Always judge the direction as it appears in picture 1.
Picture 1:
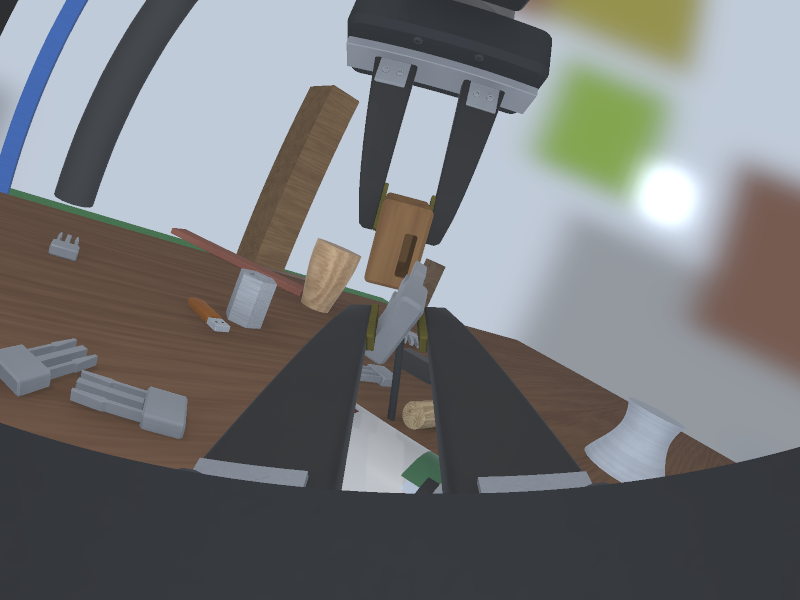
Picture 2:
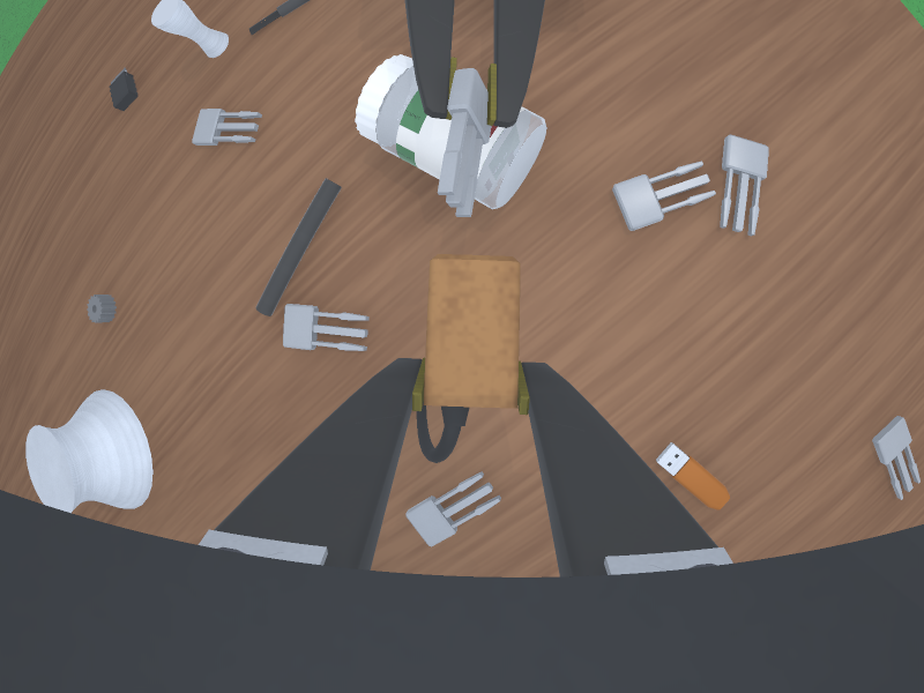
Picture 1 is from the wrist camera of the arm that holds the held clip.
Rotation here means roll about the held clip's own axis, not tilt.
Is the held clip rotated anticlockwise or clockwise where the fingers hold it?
clockwise
